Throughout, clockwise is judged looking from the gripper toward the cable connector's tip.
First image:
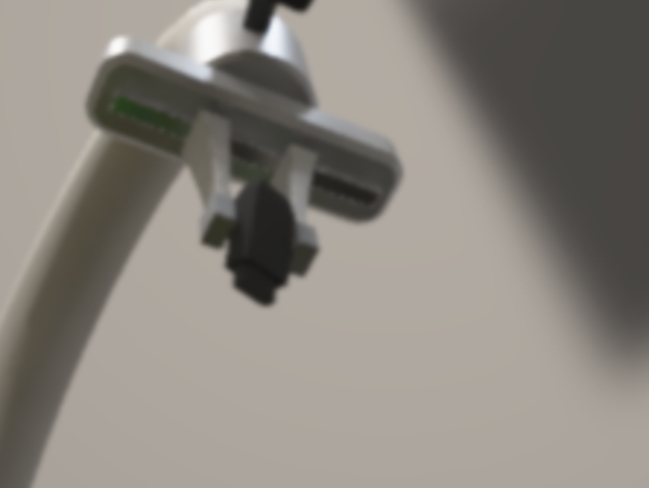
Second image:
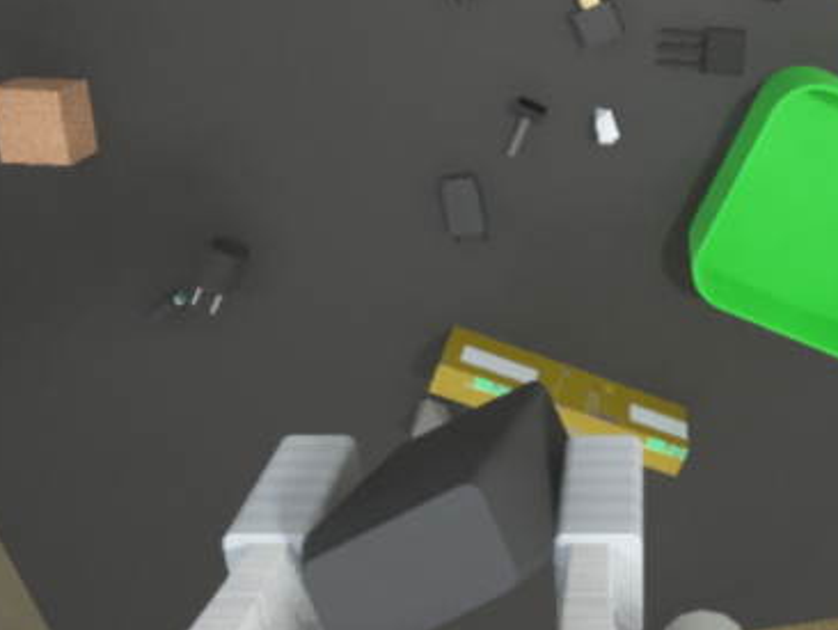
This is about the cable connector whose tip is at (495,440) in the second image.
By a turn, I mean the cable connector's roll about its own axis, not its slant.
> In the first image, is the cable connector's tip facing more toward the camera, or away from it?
toward

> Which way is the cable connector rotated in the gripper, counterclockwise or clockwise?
counterclockwise
